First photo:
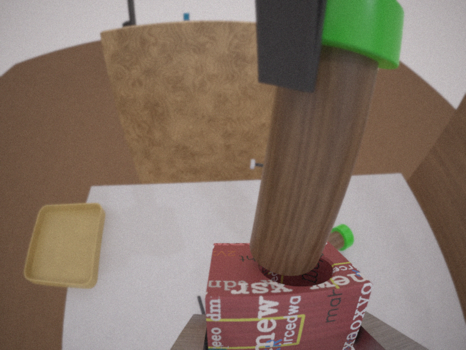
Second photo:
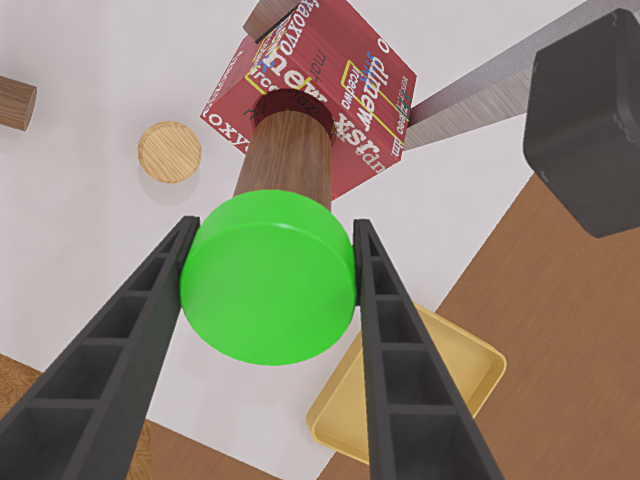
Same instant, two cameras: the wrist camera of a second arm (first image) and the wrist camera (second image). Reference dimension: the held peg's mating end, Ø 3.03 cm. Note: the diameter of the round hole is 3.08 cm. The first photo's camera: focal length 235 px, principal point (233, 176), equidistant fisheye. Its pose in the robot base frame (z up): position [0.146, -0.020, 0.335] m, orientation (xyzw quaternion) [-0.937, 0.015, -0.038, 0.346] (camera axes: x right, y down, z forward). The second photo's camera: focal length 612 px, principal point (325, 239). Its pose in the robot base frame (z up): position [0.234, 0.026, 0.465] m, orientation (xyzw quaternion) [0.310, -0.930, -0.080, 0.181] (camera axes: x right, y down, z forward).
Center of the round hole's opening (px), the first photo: (297, 265)
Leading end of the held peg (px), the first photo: (285, 248)
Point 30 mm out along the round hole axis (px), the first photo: (303, 194)
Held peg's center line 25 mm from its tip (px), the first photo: (299, 198)
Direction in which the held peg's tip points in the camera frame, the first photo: [-0.10, 0.89, 0.45]
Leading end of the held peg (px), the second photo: (290, 150)
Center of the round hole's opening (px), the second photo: (293, 125)
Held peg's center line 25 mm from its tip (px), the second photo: (286, 179)
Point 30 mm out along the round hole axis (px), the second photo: (271, 180)
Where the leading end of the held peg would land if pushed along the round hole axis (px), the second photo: (294, 139)
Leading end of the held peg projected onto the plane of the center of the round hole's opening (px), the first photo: (283, 261)
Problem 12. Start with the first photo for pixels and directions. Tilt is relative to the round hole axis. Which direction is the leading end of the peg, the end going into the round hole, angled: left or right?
left
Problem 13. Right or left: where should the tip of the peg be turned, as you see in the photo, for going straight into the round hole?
right
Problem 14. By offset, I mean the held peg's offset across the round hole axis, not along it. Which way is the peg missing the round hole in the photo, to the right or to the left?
It's missing it to the left.
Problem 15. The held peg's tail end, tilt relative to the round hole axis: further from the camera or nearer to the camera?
Nearer
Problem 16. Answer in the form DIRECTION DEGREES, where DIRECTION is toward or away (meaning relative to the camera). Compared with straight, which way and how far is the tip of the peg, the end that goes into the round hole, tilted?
away 18.6
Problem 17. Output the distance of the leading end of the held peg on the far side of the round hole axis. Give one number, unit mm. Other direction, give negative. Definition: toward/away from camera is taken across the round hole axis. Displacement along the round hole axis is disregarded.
3.0
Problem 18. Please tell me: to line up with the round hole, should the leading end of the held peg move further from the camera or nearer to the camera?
Nearer
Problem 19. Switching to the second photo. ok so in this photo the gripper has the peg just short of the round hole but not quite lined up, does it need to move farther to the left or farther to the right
farther to the left
